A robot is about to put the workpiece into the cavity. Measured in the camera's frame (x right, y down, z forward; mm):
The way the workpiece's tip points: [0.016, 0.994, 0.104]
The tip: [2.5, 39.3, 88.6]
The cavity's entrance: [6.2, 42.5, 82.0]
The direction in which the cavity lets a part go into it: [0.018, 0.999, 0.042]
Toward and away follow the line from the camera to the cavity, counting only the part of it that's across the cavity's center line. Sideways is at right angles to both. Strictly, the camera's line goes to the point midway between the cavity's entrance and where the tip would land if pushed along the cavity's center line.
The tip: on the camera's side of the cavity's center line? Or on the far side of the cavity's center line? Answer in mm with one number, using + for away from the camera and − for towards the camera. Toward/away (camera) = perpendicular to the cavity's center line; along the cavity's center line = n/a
6.5

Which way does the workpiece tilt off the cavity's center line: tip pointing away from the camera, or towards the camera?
Away

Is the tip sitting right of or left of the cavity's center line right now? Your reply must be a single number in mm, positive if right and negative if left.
-3.9
